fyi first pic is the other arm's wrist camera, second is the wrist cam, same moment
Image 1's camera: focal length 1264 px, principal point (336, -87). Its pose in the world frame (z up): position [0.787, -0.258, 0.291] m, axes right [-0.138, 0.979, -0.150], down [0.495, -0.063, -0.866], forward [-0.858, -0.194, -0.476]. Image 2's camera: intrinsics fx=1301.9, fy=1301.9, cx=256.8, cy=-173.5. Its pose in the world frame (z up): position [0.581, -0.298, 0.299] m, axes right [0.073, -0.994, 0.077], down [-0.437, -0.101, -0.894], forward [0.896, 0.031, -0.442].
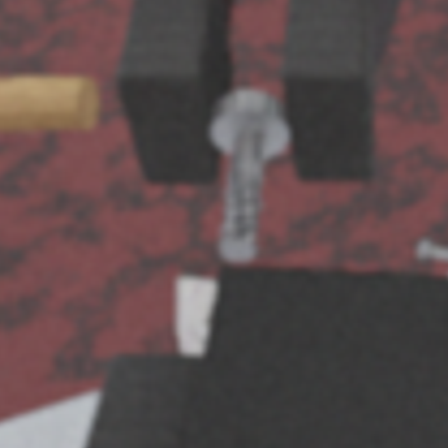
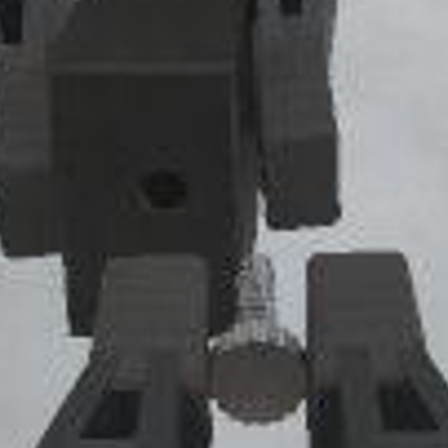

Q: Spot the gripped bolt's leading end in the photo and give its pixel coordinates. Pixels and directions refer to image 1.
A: (237, 252)
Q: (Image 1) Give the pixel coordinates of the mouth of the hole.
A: (328, 356)
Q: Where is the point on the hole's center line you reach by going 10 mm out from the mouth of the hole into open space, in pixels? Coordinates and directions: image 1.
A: (338, 271)
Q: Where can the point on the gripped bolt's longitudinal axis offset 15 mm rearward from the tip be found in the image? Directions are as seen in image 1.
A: (249, 143)
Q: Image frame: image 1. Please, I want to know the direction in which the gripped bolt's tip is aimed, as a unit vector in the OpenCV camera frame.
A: [-0.04, 0.67, -0.75]
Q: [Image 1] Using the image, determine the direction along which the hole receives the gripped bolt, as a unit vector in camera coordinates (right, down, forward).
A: [-0.10, 0.65, -0.75]
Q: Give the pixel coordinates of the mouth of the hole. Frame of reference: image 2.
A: (163, 192)
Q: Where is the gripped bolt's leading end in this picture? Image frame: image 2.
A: (256, 267)
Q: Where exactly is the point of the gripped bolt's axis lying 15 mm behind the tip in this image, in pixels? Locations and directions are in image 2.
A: (257, 354)
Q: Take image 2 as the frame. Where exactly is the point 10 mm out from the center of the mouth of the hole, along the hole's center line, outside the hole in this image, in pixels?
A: (153, 239)
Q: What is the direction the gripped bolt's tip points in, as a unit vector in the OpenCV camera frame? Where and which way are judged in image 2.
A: [-0.01, -0.24, 0.97]
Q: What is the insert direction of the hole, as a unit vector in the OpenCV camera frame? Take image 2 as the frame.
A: [0.05, -0.26, 0.96]
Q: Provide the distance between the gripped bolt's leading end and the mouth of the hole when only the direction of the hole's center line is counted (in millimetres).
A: 13 mm
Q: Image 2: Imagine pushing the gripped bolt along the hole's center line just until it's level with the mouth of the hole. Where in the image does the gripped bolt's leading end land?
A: (261, 204)
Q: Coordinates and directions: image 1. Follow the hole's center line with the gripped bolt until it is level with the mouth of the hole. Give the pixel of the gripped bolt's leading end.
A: (218, 358)
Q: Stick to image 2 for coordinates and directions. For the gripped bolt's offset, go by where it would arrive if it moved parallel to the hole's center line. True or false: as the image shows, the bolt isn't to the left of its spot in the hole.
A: True
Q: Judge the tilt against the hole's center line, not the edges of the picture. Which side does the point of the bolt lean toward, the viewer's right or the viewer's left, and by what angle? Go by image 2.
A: The viewer's left, 3.2°
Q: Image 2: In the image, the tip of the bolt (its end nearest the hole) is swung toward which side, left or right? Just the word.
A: left
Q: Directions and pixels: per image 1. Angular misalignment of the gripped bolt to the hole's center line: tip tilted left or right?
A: right
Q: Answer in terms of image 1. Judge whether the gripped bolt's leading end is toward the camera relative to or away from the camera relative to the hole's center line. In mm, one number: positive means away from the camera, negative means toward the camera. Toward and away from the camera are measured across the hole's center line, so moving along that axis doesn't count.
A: 4
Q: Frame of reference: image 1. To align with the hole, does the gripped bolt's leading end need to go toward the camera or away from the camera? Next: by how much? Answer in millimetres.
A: toward, 4 mm
